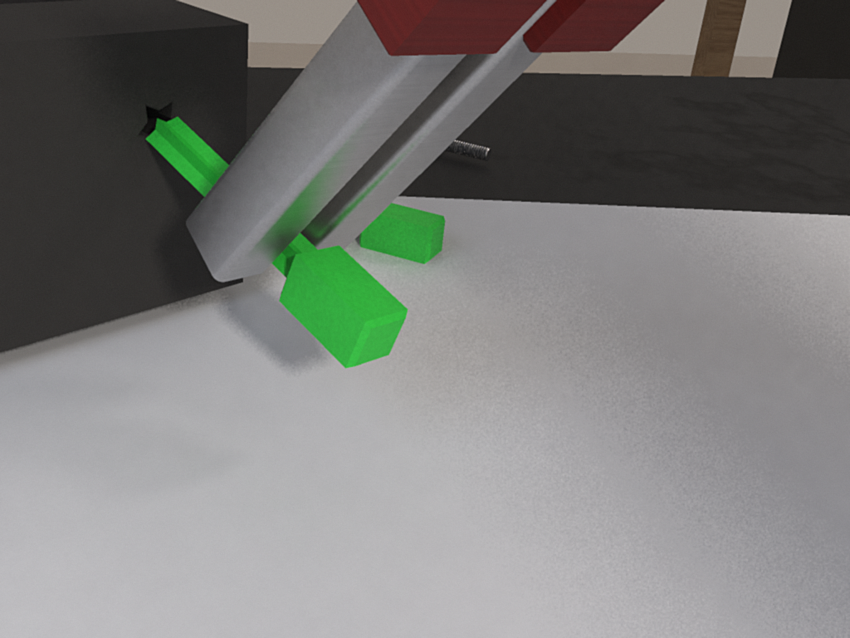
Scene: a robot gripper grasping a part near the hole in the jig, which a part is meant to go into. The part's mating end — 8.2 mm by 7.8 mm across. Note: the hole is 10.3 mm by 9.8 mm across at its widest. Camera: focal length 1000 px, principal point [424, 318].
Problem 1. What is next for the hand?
Swing the part's back end 14 degrees up in the image and 9 degrees towards the camera, pivoting on its leading end. Turn it 5 degrees counterclockwise, as seen from its back end. Move the part 1.1 mm up in the image and 0.5 mm towards the camera. Then slide it straight in.

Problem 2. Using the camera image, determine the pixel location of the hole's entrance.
[160, 124]

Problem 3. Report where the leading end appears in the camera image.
[163, 131]

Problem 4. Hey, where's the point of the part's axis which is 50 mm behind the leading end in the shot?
[309, 273]

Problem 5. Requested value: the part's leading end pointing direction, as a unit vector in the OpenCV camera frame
[-0.66, -0.61, 0.43]

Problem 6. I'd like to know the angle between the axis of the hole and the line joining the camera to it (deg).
36 degrees

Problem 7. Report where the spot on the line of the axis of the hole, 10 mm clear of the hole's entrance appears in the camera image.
[187, 137]

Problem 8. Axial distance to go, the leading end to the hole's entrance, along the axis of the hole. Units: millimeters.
1.4 mm

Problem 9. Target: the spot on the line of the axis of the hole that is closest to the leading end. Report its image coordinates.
[164, 126]

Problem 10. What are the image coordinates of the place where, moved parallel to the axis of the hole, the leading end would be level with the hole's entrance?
[160, 130]

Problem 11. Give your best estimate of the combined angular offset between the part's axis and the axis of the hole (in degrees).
17 degrees
